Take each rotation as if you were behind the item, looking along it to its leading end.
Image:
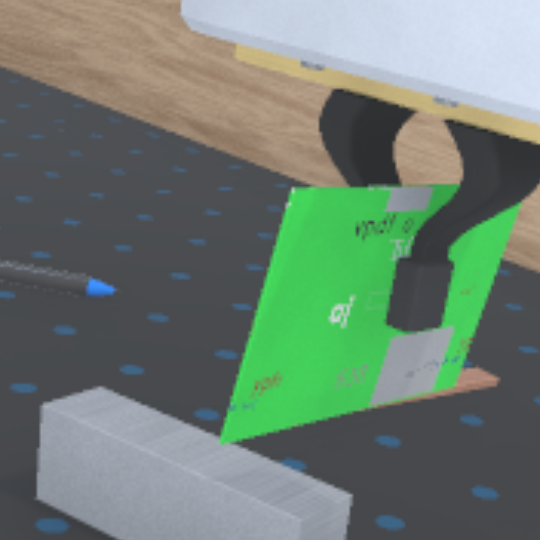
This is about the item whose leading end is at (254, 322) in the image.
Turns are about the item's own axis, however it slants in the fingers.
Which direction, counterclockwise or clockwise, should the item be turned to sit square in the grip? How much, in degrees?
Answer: 8° clockwise
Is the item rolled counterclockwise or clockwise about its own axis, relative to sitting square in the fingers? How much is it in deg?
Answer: 8° counterclockwise
